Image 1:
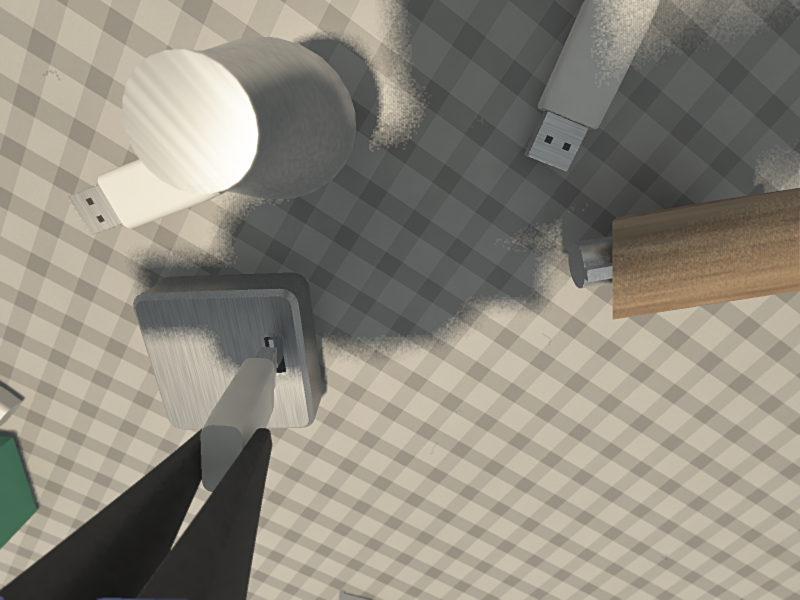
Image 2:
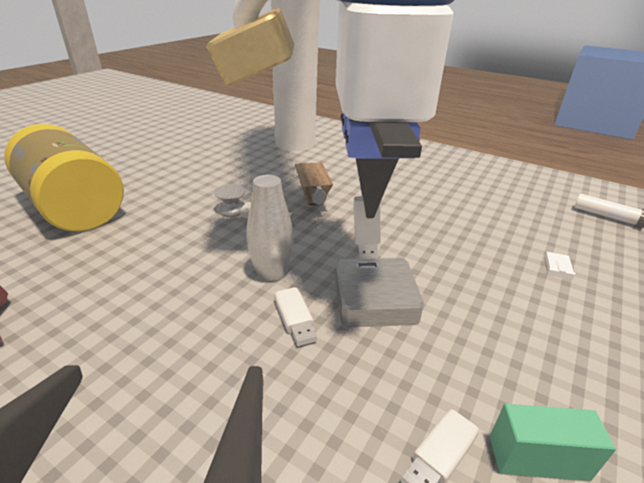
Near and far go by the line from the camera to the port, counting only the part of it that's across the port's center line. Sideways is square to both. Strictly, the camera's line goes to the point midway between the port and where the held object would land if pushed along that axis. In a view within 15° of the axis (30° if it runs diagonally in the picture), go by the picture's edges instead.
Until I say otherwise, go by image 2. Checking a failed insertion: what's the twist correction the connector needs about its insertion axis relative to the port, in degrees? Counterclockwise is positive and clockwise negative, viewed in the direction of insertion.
8°
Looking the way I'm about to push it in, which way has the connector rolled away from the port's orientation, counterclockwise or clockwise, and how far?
Clockwise, 8°.
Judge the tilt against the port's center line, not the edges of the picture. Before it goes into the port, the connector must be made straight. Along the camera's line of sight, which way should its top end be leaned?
Toward the camera
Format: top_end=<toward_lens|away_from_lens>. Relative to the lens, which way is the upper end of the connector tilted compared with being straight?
top_end=away_from_lens
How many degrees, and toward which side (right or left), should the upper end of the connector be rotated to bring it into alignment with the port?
7° to the right
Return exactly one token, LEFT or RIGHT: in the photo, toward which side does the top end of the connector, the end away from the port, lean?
LEFT
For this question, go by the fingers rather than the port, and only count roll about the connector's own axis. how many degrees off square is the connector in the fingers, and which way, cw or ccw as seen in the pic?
6° cw
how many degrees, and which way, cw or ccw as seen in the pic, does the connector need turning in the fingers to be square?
6° ccw
